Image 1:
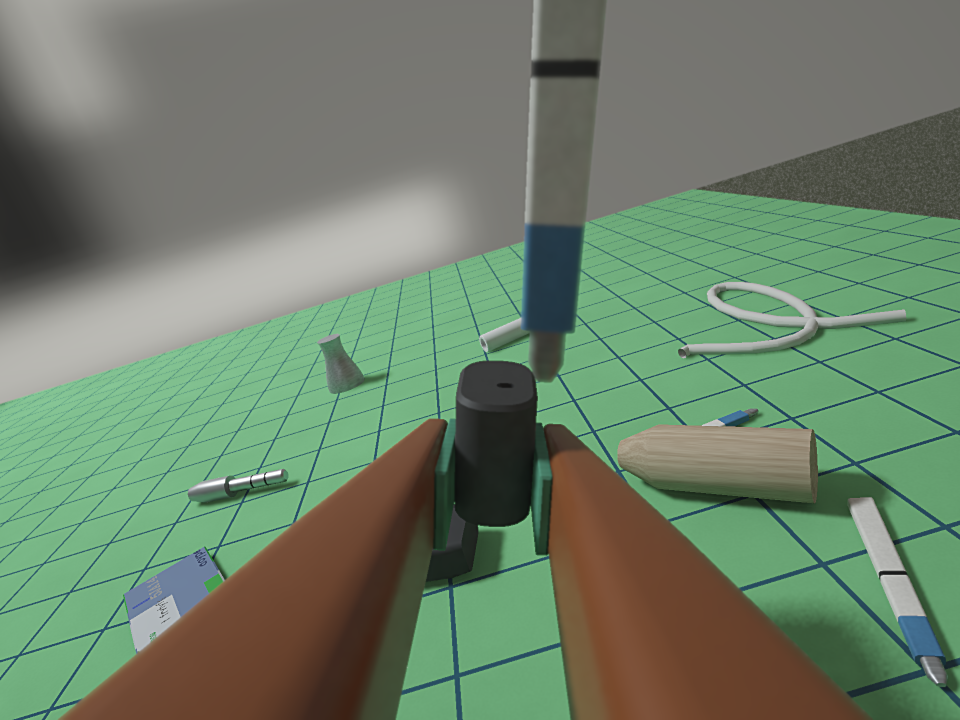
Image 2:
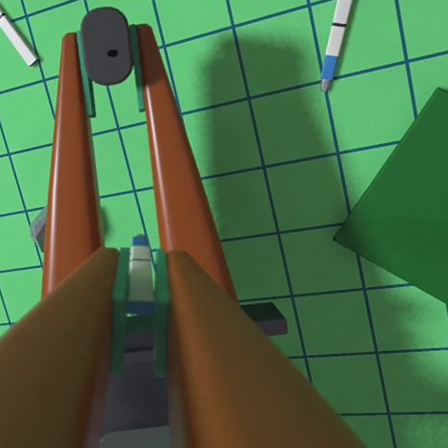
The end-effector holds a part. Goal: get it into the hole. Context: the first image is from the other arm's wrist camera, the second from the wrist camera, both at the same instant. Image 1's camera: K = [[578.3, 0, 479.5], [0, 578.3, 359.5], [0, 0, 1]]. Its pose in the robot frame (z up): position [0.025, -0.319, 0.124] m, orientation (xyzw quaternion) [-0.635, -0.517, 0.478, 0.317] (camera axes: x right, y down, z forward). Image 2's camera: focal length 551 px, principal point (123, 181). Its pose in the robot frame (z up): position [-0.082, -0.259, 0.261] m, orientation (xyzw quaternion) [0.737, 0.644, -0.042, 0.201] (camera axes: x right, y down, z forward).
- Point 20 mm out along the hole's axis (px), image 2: (109, 51)
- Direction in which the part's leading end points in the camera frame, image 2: [0.03, -0.18, 0.98]
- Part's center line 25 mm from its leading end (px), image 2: (140, 261)
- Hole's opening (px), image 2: (112, 53)
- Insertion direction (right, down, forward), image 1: [-0.03, 0.94, 0.35]
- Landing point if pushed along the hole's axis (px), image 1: (530, 583)
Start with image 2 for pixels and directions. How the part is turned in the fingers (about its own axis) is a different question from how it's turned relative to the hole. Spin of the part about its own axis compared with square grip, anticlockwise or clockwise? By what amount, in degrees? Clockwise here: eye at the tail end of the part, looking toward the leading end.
0 degrees
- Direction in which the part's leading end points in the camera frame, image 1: [-0.03, 0.94, 0.34]
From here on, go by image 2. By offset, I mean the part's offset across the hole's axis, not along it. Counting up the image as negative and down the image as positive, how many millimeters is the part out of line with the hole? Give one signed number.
+58.3 mm
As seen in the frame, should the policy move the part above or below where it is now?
Above
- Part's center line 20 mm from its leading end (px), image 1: (558, 174)
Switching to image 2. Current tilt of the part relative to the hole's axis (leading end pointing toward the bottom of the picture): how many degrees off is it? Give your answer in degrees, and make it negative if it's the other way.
1
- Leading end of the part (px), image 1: (544, 380)
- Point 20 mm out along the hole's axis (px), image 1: (509, 294)
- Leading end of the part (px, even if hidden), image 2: (140, 235)
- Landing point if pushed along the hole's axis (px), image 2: (139, 214)
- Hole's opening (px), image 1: (505, 385)
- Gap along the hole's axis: 26.0 mm
